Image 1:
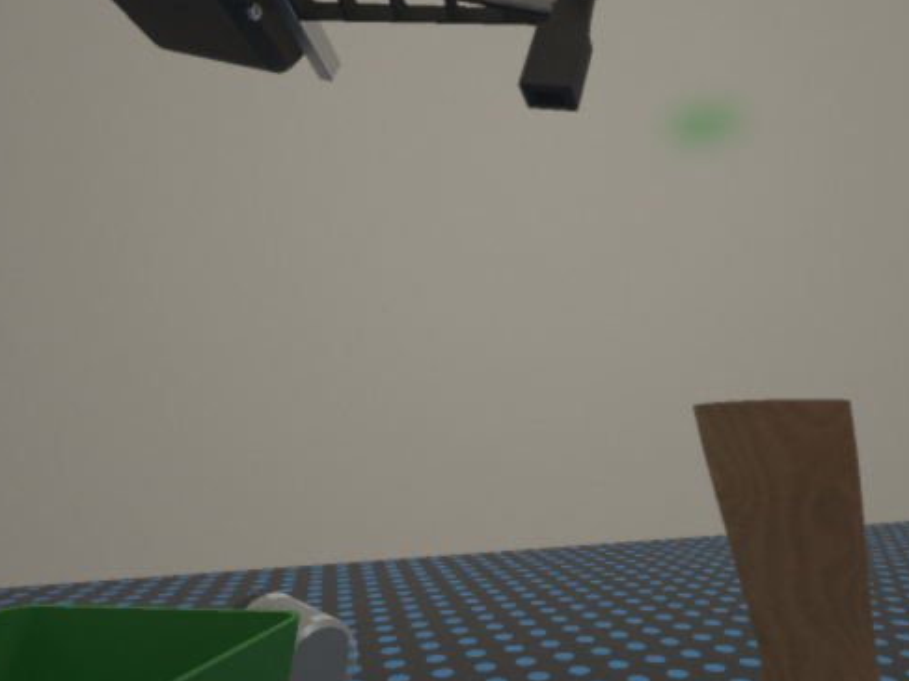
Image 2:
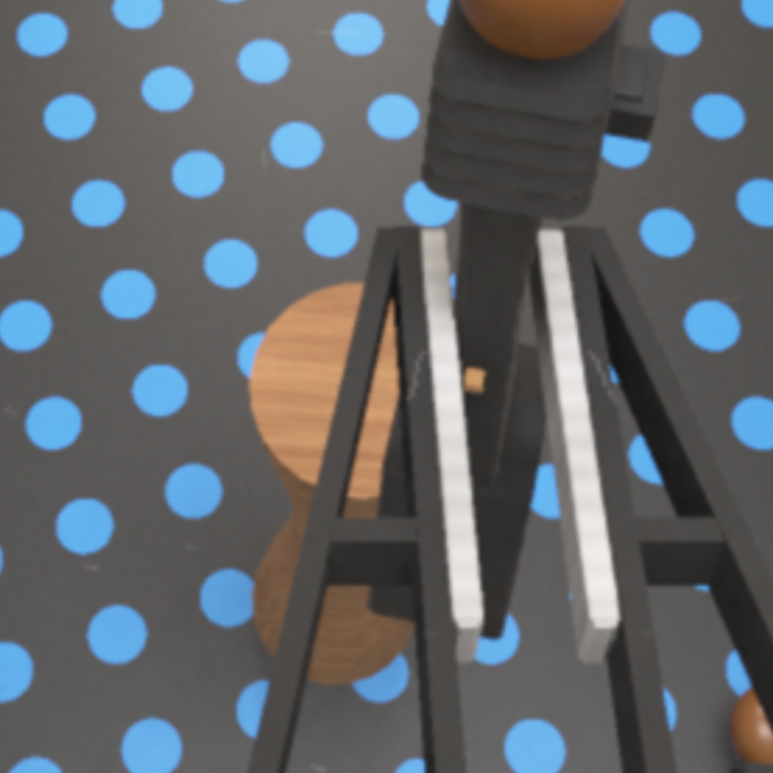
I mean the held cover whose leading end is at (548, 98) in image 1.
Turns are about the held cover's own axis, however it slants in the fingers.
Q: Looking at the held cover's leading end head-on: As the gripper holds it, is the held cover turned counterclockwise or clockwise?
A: Counterclockwise

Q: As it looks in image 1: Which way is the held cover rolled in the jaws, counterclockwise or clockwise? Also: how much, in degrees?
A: 14° counterclockwise
